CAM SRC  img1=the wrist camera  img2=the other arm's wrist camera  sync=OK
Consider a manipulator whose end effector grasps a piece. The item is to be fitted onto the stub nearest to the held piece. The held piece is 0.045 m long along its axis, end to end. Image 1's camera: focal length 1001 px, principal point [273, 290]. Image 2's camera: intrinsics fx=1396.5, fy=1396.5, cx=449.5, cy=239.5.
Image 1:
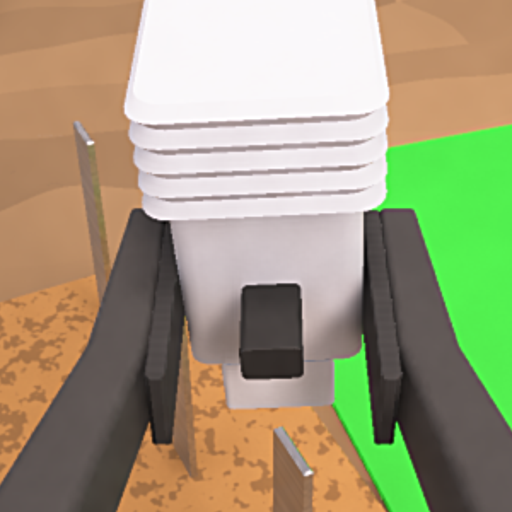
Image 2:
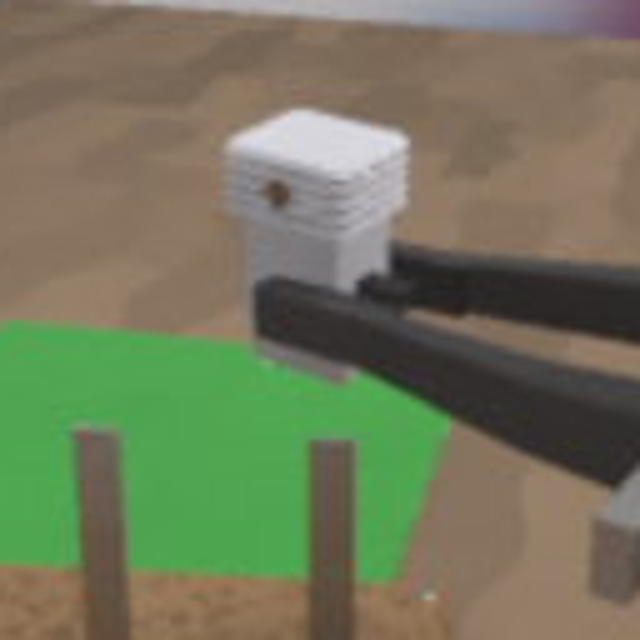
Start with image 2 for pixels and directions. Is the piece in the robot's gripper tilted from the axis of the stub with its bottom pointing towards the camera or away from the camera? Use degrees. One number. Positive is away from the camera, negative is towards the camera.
5
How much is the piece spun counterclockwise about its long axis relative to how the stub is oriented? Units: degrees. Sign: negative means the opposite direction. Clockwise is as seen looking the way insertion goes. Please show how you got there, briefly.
Across its bottom, its midline runs from [269, 342] to [362, 373]
Matched to the stub, that would run from [260, 354] to [370, 361]
So it's rolled about 26° clockwise
Answer: -26
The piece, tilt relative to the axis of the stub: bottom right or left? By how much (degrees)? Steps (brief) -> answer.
Bottom at [315, 358]
30 mm back along its center line: [317, 214]
If it were straight, that would be at [314, 209]
The difference has a component of 2.7 px right
At about 5.47 px/mm, that's 2.7 / 5.47 = 0.5 mm
Its tail end leans asin(0.5 / 30) = 1° that way, so its bottom points left
Answer: left, 1 degree
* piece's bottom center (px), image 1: [280, 345]
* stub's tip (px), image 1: [293, 448]
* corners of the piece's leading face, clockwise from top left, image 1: [231, 290], [328, 286], [335, 406], [226, 411]
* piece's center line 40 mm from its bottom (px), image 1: [259, 74]
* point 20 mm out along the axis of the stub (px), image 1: [295, 343]
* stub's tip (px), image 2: [331, 438]
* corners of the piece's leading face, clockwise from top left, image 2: [249, 356], [289, 329], [380, 359], [343, 388]
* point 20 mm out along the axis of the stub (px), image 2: [331, 345]
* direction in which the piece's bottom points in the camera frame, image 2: [-0.05, 0.91, 0.41]
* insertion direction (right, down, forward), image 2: [-0.03, 0.94, 0.34]
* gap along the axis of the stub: 17.5 mm
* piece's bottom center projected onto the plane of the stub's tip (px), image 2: [315, 439]
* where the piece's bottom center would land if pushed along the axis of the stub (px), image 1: [279, 436]
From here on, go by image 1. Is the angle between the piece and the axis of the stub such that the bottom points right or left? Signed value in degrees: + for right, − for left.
3
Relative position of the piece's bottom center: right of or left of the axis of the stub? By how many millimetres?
left, 1.9 mm
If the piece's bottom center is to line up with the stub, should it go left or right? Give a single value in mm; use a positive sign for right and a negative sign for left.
1.9
